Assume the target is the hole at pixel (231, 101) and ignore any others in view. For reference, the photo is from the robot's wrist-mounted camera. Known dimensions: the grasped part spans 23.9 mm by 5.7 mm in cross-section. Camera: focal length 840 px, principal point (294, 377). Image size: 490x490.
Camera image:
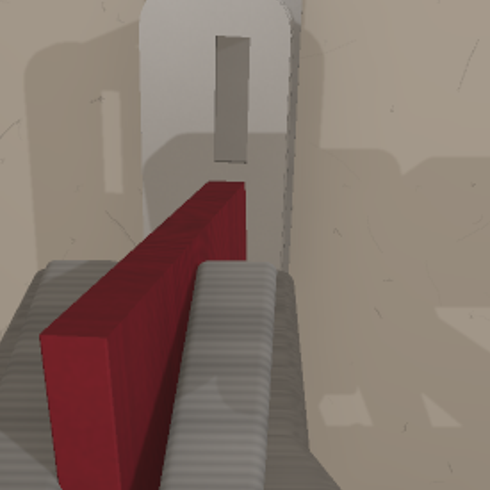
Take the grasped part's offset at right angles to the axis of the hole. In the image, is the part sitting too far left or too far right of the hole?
Right
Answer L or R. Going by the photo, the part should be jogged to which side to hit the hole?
L
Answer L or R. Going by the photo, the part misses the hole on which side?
R
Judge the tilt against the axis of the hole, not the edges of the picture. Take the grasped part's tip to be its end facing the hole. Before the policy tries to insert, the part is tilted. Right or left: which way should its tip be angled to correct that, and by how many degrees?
Left, 5 degrees
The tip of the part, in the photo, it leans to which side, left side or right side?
right
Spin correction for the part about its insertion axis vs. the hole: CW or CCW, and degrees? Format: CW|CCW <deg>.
CW 3
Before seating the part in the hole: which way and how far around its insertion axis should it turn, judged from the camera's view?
clockwise 3°
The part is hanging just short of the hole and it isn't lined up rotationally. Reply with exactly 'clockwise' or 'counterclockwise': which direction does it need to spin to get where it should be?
clockwise
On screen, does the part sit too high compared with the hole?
No
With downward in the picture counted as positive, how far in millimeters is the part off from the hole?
+18 mm
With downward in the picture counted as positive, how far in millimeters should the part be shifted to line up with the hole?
-18 mm
